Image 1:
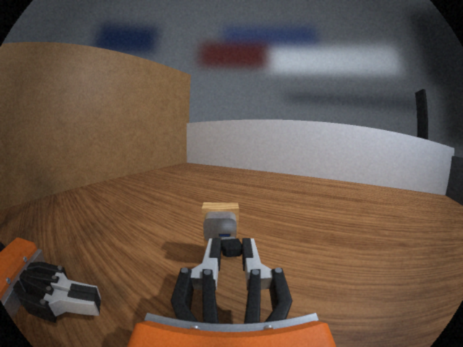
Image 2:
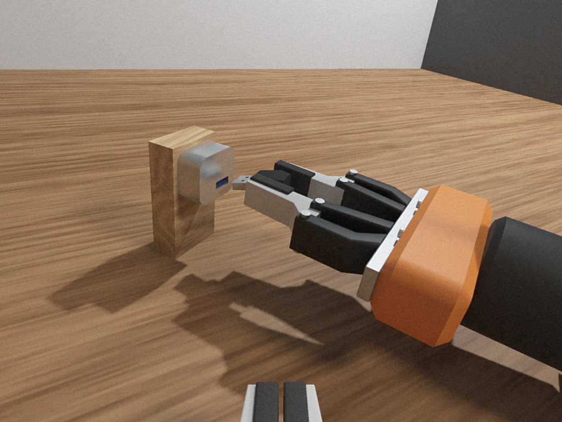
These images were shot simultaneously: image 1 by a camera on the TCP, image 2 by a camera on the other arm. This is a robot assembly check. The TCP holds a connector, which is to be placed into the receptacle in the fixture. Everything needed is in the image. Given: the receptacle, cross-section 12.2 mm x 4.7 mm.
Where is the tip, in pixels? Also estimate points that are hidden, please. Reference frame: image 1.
[228, 239]

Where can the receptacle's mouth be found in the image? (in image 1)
[224, 235]

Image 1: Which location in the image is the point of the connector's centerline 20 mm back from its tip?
[231, 247]

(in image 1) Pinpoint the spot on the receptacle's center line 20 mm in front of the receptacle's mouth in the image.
[224, 247]

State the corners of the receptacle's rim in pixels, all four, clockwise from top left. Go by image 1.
[218, 233], [230, 233], [230, 237], [218, 237]

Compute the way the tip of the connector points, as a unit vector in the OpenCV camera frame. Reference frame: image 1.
[-0.15, 0.03, 0.99]

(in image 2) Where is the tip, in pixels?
[236, 182]

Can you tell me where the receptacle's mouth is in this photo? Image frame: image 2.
[222, 182]

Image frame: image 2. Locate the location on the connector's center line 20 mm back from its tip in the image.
[268, 182]

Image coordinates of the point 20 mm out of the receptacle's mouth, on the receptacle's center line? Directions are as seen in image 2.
[252, 192]

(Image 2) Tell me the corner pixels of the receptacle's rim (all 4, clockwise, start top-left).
[216, 182], [228, 175], [228, 183], [215, 190]

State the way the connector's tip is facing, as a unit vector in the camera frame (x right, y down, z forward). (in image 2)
[-0.93, -0.03, 0.37]

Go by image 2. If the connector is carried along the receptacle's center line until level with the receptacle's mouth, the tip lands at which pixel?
[225, 179]

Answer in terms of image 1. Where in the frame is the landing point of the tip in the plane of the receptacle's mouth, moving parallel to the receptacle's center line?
[228, 234]

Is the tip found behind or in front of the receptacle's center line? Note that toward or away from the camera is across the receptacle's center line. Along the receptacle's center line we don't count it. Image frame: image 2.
Behind

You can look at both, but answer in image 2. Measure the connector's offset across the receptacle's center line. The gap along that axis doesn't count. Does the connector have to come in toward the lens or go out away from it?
in

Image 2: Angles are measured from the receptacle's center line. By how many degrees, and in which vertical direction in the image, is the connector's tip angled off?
16° down

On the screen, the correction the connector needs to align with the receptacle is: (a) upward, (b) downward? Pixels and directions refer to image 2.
(b) downward
